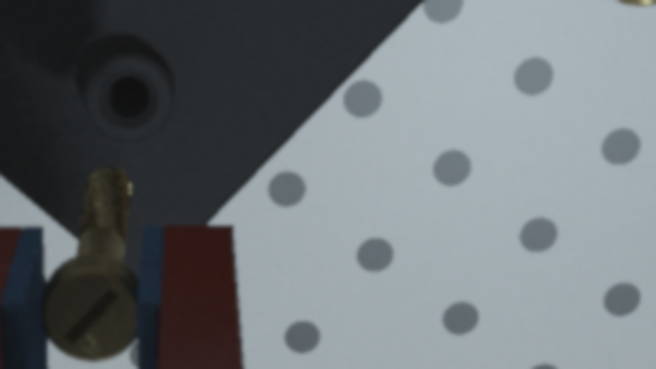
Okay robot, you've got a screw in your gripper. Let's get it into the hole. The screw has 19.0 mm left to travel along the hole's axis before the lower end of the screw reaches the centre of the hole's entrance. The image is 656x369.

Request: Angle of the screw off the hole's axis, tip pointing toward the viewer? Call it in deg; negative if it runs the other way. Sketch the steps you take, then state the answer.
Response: If it were straight, the screw would be seen about 19° from end-on
It's seen about 18° from end-on
Its back end leans 19 - 18 = 1° toward the viewer, so its tip points away from the viewer
Answer: -1
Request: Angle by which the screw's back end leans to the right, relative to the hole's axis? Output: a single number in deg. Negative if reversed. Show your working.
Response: Tip at (109, 186)
30 mm back along its center line: (92, 308)
If it were straight, that would be at (92, 318)
The difference has a component of 1.5 px to the left
At about 13.46 px/mm, that's 1.5 / 13.46 = 0.1 mm
Its back end leans asin(0.1 / 30) = 0° that way
Answer: 0
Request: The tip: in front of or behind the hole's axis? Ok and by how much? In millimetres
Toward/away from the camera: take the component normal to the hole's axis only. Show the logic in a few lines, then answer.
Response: Tip at (109, 186), hole at (128, 99)
Gap along the axis ≈ 19.0 mm
Pushed straight in, it lands at (117, 124)
Its miss has a component of 26.4 px away from the viewer
Scale that way ≈ 9.65 px/mm
Offset = 26.4 / 9.65 = 2.7 mm
Answer: 2.7 mm behind
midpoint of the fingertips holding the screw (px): (95, 301)
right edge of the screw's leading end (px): (131, 189)
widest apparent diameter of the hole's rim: 43 px
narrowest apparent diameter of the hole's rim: 42 px
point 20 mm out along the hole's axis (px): (121, 162)
